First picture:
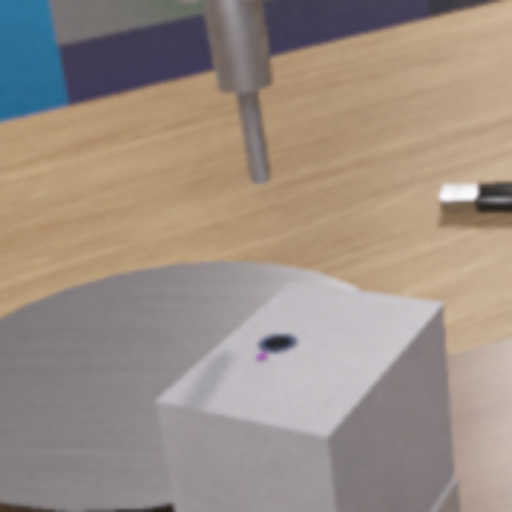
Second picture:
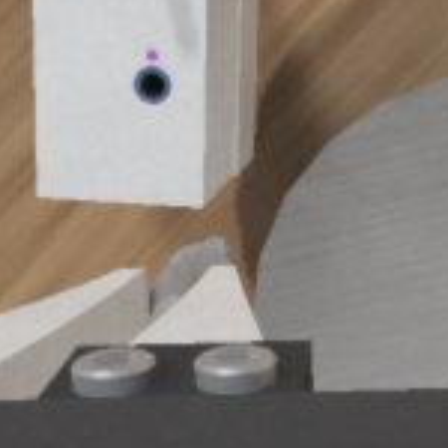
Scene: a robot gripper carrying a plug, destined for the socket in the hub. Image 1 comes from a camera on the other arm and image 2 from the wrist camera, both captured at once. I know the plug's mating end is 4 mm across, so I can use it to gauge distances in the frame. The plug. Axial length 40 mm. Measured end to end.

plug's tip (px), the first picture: [261, 181]
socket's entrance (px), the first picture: [277, 343]
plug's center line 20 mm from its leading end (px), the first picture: [244, 74]
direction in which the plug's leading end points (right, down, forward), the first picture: [0.13, 0.92, 0.36]
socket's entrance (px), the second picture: [152, 85]
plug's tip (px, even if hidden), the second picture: [216, 246]
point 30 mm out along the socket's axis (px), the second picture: [106, 105]
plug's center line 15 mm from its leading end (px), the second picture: [203, 270]
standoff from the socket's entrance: 18 mm
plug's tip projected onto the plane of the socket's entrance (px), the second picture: [233, 223]
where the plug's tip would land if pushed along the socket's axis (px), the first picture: [272, 271]

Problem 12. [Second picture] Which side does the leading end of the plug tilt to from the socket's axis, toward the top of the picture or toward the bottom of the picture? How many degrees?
0.1° up

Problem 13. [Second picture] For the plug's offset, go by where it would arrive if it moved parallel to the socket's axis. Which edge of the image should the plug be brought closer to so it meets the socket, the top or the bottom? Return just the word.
top

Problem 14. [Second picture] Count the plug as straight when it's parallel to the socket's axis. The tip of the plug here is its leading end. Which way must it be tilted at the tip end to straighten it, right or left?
right
